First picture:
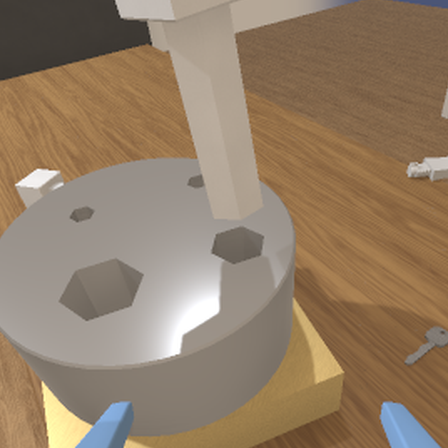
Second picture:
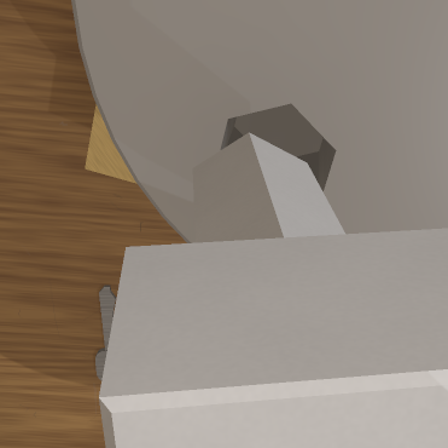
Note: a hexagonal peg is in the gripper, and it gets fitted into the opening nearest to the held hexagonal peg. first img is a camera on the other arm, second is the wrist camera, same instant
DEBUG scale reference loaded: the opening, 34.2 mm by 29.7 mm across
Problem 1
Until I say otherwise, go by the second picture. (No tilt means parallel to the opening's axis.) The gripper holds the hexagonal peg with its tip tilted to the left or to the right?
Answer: The tip is tilted to the left.
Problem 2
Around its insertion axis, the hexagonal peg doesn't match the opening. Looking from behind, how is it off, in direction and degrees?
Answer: Counter-clockwise by 17°
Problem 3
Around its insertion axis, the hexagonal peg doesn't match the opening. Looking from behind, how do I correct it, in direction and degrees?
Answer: Clockwise by 17°
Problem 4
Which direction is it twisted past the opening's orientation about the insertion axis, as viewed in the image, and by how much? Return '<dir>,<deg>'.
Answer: counterclockwise,17
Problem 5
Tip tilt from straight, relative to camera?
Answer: 4° away from the camera.
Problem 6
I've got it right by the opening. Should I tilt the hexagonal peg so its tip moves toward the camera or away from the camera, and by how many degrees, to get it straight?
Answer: Tip toward the camera, 4°
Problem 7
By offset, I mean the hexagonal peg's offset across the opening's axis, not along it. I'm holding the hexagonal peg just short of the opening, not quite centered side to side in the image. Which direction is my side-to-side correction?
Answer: Rightward.
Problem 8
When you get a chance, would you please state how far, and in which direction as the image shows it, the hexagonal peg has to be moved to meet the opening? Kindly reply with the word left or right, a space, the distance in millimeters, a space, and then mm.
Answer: right 3.7 mm
